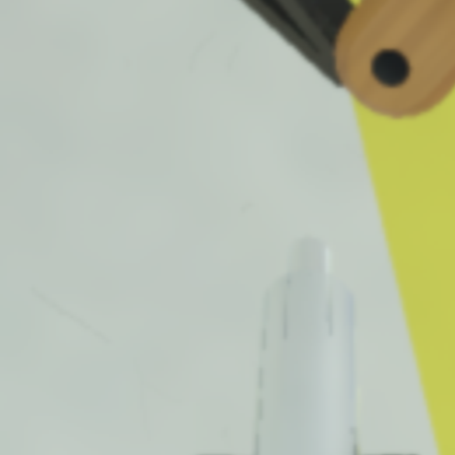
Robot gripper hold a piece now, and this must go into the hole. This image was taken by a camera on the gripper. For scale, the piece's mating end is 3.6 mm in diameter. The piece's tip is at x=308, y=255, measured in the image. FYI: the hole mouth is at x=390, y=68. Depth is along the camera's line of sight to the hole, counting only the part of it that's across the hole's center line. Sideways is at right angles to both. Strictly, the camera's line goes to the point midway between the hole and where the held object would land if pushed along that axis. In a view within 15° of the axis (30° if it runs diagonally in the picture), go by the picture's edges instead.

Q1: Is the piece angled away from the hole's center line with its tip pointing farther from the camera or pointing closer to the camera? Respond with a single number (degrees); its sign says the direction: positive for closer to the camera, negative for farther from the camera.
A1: -8.1
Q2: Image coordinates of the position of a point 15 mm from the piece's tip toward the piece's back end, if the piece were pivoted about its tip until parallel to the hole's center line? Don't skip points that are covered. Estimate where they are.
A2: x=255, y=353
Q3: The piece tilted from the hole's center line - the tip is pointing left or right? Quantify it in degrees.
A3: 13.1° left
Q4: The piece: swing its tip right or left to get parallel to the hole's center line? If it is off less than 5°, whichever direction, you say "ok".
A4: Right
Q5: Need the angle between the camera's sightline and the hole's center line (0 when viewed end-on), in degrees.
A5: 27.6
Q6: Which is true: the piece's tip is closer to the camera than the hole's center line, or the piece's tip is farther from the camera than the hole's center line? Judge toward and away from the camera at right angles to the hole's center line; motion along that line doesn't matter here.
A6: Farther
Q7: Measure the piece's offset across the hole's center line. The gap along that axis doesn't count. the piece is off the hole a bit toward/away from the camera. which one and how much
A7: away, 3.2 mm
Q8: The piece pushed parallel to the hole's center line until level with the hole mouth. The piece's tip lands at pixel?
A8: x=390, y=103
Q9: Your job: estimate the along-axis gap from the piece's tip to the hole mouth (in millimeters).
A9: 28.8
